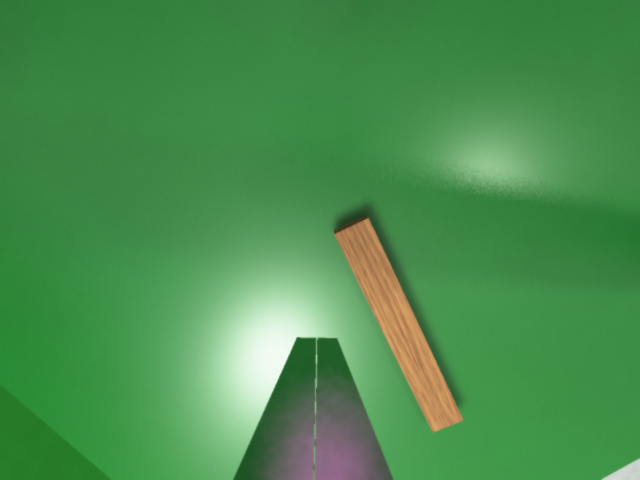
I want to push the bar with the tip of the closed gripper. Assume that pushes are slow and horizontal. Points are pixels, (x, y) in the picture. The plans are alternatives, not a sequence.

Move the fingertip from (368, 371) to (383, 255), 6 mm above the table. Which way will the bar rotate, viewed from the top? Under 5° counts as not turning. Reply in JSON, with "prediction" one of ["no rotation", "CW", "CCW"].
{"prediction": "CW"}

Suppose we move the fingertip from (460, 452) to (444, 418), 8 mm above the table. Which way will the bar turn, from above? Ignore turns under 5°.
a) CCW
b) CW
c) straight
c

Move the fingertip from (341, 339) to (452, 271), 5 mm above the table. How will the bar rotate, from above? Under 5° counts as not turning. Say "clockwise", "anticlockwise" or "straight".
clockwise

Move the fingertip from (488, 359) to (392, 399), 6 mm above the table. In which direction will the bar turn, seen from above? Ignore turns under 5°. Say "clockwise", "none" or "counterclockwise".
clockwise

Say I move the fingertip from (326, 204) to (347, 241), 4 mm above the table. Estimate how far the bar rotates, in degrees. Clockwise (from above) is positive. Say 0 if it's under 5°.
0

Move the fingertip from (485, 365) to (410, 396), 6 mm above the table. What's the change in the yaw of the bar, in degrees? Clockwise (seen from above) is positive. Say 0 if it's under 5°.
20

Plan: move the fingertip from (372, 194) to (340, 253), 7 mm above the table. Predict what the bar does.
It slides, and turns counterclockwise by about 15° (seen from above).

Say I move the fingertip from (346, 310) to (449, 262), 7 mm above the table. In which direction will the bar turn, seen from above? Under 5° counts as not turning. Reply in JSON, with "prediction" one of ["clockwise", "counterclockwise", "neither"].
{"prediction": "clockwise"}

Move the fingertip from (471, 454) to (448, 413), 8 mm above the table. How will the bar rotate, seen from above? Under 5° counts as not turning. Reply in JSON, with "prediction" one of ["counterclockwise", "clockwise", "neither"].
{"prediction": "neither"}

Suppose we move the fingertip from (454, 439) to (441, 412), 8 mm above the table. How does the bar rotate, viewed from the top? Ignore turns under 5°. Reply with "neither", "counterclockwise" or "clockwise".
neither

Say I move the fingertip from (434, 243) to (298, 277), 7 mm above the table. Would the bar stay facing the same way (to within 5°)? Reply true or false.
false

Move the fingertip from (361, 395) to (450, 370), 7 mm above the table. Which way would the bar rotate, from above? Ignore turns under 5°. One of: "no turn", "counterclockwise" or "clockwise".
counterclockwise

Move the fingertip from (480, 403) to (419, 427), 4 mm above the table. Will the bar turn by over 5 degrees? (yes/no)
yes
